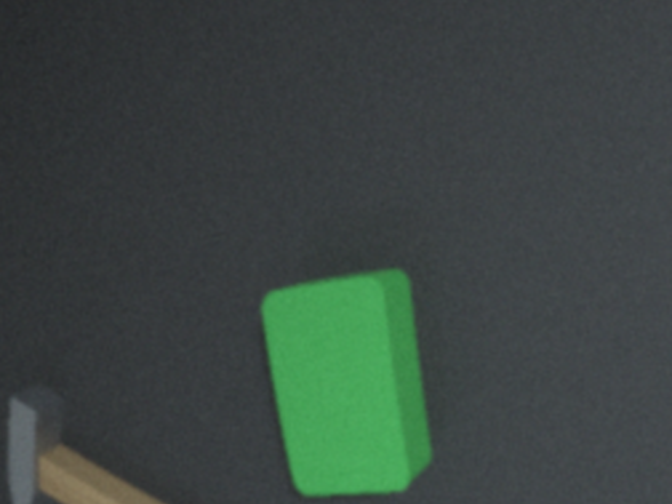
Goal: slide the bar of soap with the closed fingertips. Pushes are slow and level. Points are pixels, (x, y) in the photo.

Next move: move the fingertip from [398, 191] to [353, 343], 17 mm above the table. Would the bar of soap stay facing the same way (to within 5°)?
Yes
